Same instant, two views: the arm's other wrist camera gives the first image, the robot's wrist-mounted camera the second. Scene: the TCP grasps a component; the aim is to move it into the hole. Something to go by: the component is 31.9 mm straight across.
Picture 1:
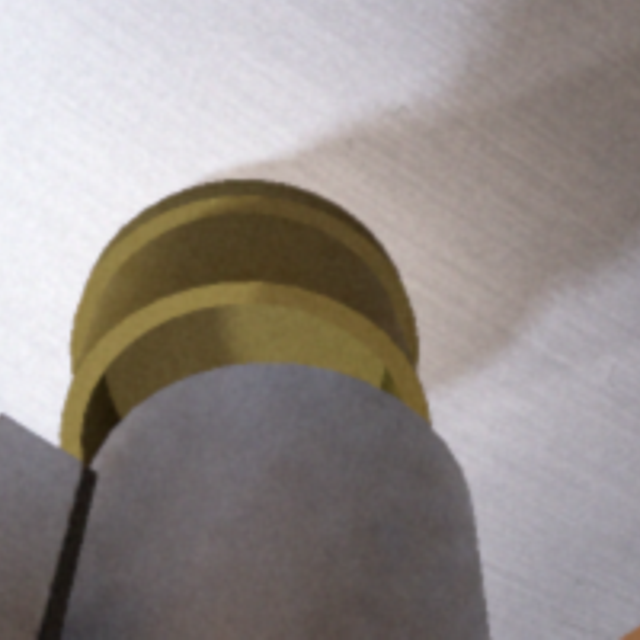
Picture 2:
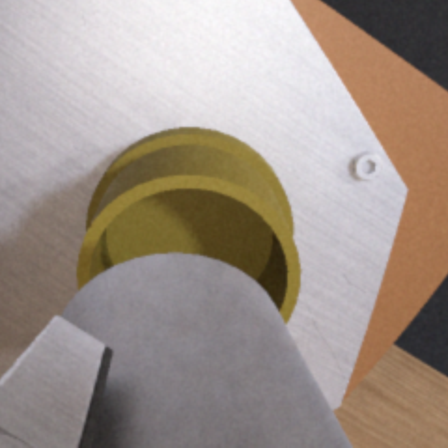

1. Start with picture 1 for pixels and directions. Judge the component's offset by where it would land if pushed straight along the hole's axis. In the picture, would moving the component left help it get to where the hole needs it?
Yes
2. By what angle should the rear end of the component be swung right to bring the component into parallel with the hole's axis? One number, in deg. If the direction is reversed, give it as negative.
7
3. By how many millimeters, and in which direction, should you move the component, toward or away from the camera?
2.8 mm away from the camera
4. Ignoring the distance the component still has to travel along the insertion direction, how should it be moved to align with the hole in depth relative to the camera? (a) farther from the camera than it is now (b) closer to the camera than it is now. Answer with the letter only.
a
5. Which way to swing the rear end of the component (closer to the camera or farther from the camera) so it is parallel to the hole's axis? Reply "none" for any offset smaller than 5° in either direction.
none
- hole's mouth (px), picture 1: (245, 451)
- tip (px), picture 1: (276, 535)
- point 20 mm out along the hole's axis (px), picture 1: (247, 564)
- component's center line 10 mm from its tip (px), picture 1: (264, 603)
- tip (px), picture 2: (170, 357)
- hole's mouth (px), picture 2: (188, 281)
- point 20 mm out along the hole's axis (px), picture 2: (187, 340)
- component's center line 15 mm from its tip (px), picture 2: (181, 420)
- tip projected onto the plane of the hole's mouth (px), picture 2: (174, 297)
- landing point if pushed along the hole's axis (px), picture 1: (270, 426)
